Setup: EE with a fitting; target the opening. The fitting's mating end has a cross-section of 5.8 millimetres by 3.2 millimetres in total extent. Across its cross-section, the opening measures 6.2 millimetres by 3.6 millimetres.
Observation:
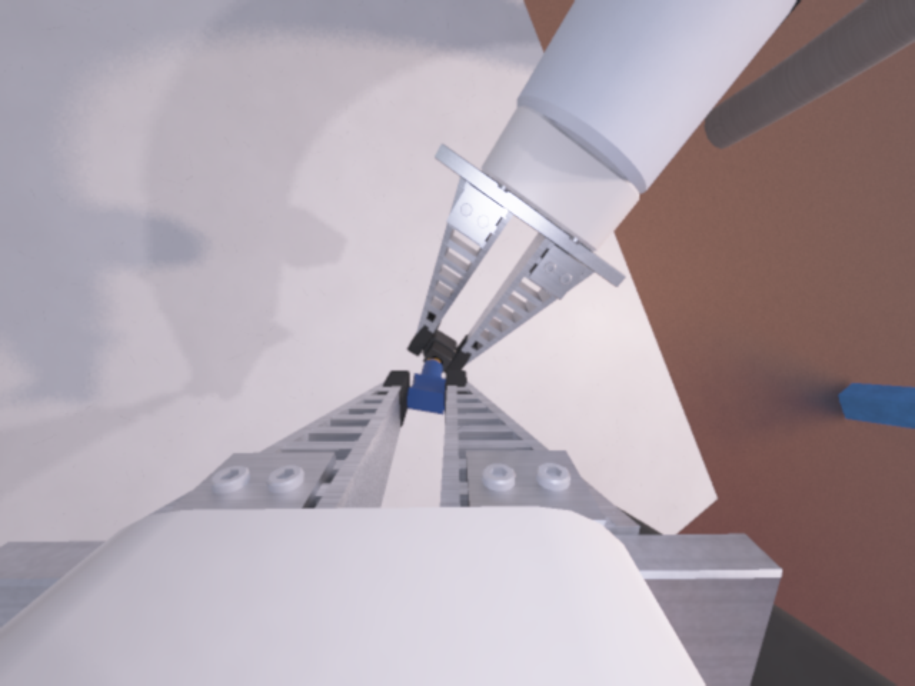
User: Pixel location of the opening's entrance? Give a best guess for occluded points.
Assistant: (437, 361)
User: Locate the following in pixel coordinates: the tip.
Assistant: (433, 362)
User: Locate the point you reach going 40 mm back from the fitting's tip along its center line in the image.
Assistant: (427, 398)
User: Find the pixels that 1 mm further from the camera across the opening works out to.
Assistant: 2.0
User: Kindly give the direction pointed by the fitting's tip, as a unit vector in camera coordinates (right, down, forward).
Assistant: [-0.01, -0.25, 0.97]
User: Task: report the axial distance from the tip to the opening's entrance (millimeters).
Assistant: 4 mm
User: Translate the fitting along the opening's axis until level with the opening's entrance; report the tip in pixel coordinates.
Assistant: (434, 358)
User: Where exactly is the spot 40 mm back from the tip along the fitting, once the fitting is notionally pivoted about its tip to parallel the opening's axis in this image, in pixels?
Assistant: (420, 407)
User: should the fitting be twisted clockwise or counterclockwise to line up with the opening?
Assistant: clockwise
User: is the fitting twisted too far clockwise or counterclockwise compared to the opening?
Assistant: counterclockwise
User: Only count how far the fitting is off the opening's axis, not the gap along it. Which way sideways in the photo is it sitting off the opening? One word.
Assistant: left
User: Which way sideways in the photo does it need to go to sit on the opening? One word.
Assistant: right
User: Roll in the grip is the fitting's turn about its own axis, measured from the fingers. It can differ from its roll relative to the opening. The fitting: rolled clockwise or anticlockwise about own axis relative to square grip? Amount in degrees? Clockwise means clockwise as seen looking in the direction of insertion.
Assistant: Can't tell exactly from this view: probably between 21° clockwise and 8° anticlockwise. I'd look again from closer, or from another side.
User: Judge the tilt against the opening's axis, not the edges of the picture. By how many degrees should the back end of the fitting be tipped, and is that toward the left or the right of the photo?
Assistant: 2°, toward the left.
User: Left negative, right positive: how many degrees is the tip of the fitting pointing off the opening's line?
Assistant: -2°
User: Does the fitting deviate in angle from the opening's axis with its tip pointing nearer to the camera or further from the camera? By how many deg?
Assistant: Further, 6°
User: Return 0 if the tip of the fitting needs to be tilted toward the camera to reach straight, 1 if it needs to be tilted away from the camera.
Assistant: 0
